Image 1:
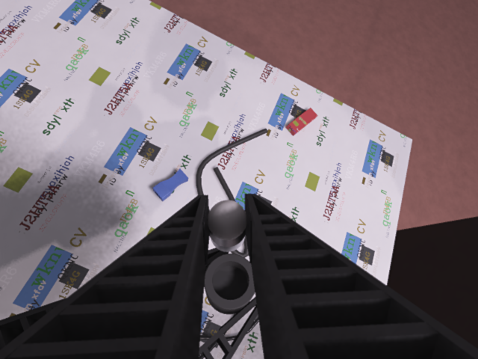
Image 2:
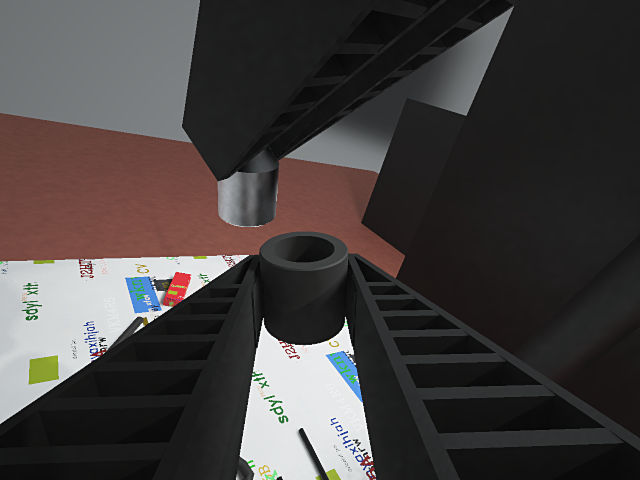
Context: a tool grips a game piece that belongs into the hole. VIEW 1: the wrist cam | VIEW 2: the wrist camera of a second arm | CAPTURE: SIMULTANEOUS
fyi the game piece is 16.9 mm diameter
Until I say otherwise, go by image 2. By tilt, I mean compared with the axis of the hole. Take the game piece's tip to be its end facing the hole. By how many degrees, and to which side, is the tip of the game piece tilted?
6° to the left
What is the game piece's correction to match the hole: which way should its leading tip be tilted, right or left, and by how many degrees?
Right, 6 degrees
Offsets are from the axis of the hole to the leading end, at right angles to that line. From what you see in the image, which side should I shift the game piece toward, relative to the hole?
The right
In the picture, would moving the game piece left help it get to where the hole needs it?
No
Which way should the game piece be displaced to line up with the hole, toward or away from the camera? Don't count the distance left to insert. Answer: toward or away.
toward
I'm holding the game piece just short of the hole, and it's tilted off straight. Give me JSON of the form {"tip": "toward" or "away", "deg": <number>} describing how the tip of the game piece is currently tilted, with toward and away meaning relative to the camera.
{"tip": "away", "deg": 8}
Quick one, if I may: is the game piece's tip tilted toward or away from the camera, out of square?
Away
